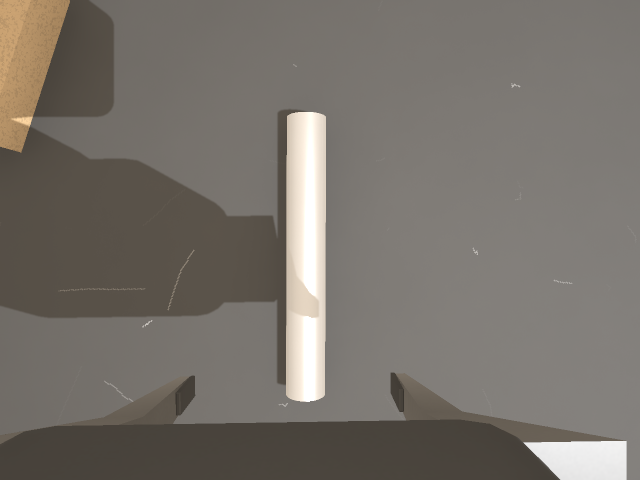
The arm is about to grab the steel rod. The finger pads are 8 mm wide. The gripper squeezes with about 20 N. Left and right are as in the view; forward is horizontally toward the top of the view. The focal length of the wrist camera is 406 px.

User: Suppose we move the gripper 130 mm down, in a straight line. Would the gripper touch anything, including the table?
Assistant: Yes

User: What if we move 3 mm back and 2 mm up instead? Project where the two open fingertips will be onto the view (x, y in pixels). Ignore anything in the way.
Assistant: (194, 394) and (390, 391)

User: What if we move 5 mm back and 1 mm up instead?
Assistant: (195, 399) and (390, 396)

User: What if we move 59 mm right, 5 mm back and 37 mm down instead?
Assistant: (341, 366) and (498, 364)

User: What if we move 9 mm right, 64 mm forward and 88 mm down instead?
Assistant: (253, 224) and (379, 223)

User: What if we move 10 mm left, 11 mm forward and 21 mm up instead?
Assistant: (145, 377) and (371, 373)

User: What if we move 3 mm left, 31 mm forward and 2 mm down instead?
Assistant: (189, 304) and (382, 301)

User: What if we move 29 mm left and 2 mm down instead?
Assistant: (122, 384) and (315, 381)
